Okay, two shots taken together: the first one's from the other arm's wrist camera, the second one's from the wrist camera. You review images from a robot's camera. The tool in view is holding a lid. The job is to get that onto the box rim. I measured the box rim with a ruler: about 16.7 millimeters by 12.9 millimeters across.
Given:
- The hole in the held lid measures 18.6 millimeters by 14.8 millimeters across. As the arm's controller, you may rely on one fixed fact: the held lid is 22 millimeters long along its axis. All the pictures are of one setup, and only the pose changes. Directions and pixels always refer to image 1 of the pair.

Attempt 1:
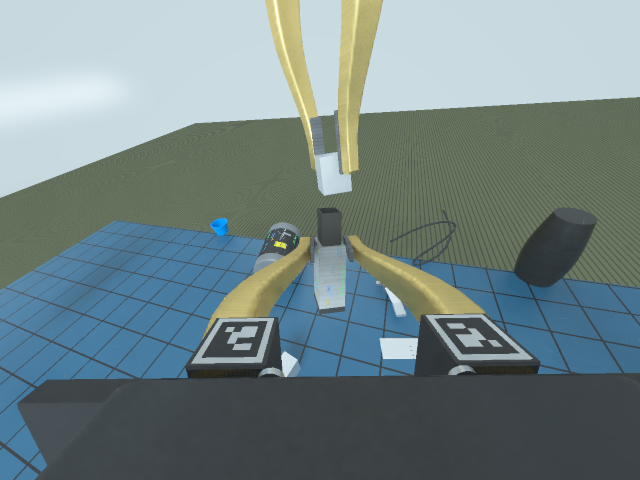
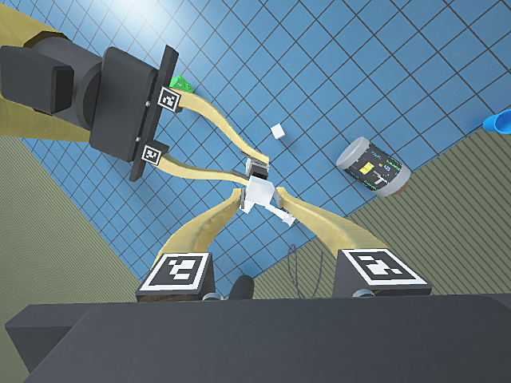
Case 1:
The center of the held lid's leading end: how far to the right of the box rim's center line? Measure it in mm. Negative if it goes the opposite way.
3.4
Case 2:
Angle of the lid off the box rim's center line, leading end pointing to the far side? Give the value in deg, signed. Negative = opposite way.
4
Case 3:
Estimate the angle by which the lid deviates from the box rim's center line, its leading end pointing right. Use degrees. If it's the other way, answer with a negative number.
6
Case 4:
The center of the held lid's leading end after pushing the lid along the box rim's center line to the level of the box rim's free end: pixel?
(334, 210)

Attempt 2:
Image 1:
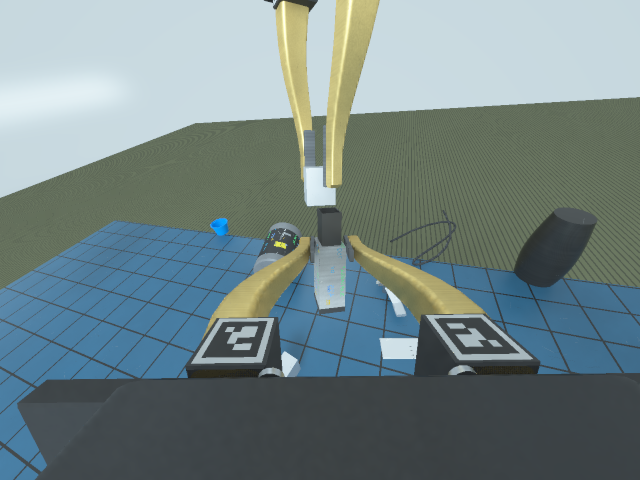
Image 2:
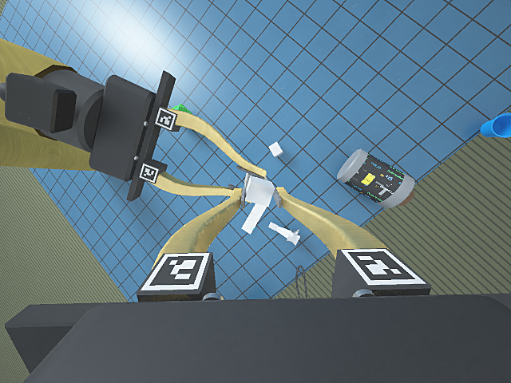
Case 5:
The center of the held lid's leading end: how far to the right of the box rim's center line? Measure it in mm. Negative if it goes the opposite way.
-6.4
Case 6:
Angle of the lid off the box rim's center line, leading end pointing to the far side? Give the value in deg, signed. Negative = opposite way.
0
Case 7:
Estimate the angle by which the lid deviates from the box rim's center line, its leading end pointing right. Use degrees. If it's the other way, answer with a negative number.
0
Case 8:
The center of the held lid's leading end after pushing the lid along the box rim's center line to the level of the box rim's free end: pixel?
(319, 210)

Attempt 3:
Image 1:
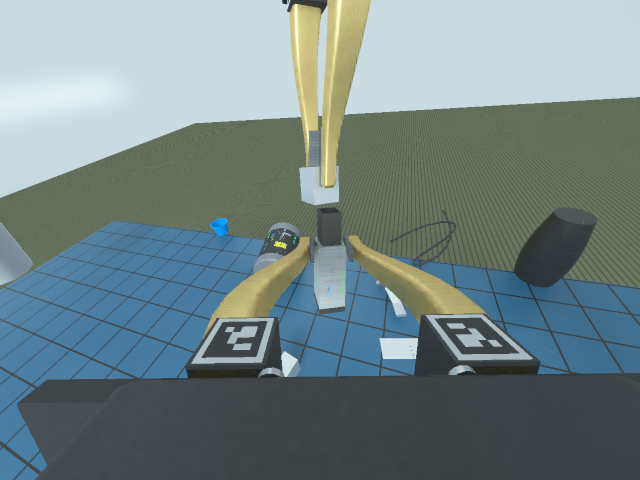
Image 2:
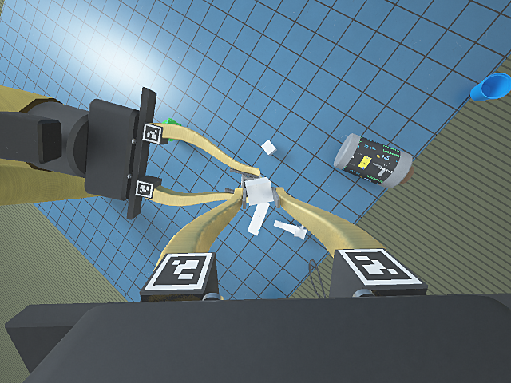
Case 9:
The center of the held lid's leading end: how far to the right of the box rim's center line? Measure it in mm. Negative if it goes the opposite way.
-6.0
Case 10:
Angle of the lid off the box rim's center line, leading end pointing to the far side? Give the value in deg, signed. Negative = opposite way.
-1
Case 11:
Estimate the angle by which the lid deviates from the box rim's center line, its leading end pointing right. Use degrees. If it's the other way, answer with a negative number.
2
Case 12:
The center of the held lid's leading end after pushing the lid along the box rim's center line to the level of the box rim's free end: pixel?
(319, 209)

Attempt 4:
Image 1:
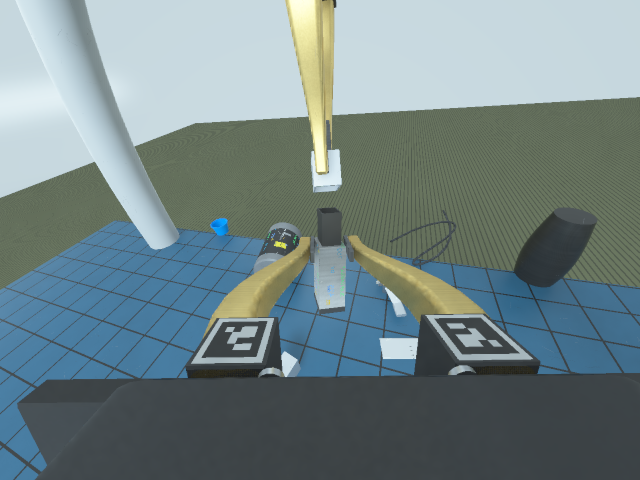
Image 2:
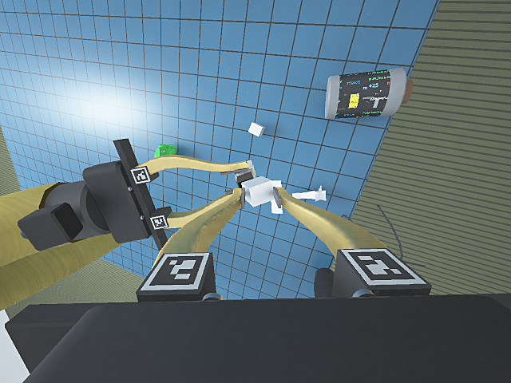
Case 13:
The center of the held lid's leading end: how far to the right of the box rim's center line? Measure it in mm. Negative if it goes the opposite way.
-1.6
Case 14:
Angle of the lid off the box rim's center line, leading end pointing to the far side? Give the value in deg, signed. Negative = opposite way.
-18
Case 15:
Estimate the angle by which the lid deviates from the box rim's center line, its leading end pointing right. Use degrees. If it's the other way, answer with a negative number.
4
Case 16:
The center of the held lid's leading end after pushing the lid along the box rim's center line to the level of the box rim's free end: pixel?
(326, 208)

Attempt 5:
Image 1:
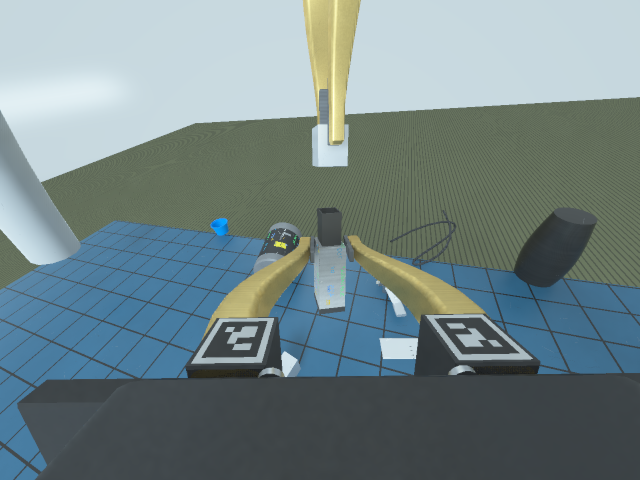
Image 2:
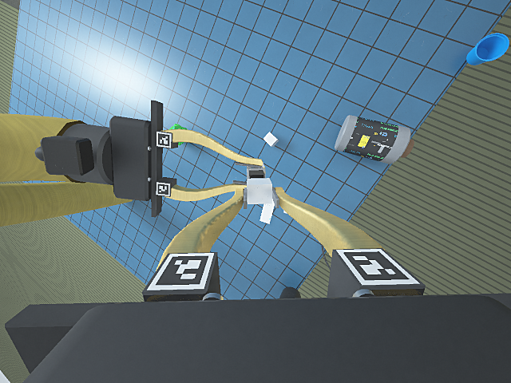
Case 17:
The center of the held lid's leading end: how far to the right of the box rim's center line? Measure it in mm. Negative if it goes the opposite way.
0.0
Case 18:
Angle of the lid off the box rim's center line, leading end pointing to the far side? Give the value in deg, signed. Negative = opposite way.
0
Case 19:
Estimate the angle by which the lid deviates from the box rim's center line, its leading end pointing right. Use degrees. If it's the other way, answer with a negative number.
0
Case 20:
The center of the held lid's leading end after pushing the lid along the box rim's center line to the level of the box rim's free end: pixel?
(328, 210)

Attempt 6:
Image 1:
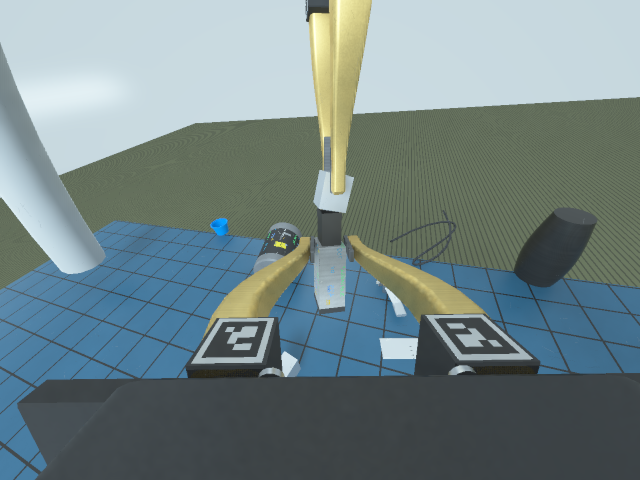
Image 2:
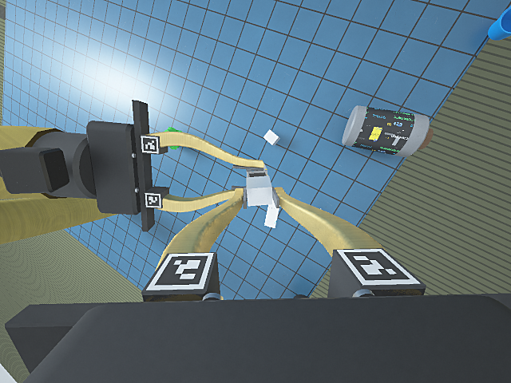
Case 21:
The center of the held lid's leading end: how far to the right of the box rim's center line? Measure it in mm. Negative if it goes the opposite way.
-0.2
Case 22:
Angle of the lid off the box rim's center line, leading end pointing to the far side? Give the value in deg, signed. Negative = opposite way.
-3
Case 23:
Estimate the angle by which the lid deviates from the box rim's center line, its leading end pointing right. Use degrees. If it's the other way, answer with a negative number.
-12
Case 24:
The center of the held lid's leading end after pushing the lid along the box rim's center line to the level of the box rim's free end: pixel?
(328, 210)
